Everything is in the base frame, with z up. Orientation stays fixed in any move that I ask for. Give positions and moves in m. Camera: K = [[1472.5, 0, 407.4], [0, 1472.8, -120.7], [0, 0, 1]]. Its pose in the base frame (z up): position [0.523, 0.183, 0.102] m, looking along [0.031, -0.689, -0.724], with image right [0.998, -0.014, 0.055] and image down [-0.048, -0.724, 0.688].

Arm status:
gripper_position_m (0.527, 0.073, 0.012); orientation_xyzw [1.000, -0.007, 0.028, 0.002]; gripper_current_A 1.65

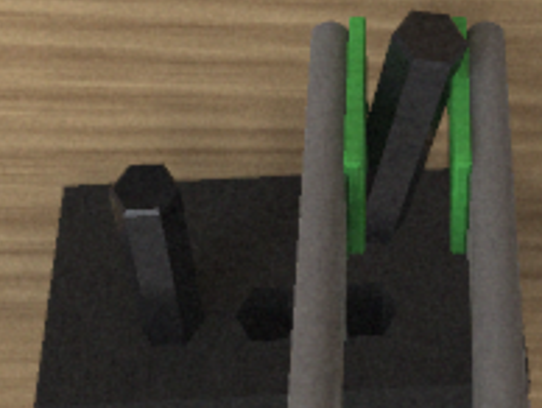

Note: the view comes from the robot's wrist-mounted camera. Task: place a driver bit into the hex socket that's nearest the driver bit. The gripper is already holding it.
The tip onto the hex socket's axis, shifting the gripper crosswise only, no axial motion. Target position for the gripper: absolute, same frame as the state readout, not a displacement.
(0.526, 0.073, 0.015)
